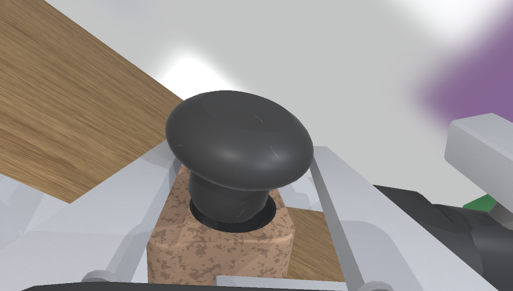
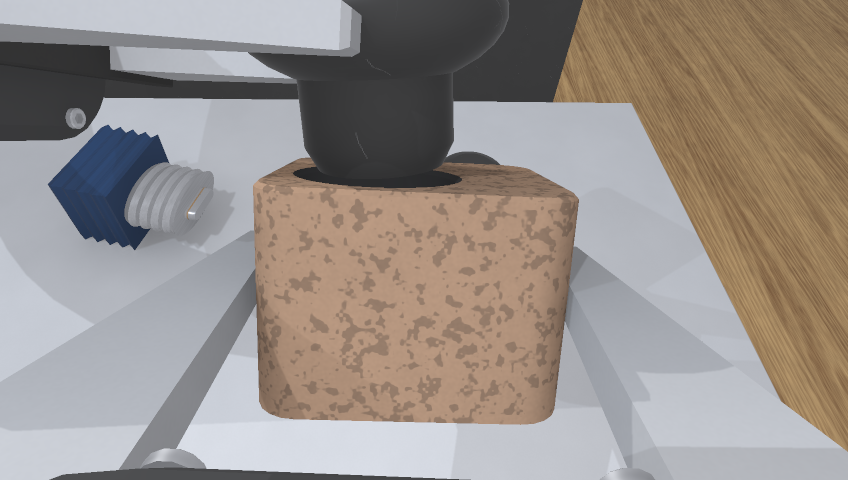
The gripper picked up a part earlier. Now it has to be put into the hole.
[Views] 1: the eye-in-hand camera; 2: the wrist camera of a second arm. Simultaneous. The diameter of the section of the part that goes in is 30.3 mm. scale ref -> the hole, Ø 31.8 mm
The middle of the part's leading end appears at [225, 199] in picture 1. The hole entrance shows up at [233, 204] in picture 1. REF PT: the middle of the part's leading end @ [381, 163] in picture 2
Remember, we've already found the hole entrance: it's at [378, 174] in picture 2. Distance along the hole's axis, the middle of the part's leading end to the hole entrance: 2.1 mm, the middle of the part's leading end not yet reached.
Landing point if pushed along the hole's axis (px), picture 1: [225, 203]
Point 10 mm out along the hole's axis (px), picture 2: [380, 124]
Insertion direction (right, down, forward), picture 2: [-0.05, 0.97, 0.24]
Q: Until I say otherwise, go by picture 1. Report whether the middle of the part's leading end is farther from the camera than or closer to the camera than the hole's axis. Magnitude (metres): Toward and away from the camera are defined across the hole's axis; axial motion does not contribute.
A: 0.0002 m closer
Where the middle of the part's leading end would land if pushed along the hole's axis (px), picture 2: [380, 173]
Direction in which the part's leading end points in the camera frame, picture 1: [-0.24, 0.85, 0.46]
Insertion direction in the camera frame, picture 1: [-0.10, 0.90, 0.42]
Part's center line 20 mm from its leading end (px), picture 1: [236, 155]
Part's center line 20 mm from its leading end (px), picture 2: [374, 61]
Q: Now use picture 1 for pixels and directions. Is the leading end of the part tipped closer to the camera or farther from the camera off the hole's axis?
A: Farther
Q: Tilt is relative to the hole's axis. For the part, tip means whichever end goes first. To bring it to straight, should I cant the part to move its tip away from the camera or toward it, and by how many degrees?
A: Tip toward the camera, 4°
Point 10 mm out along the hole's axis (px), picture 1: [235, 182]
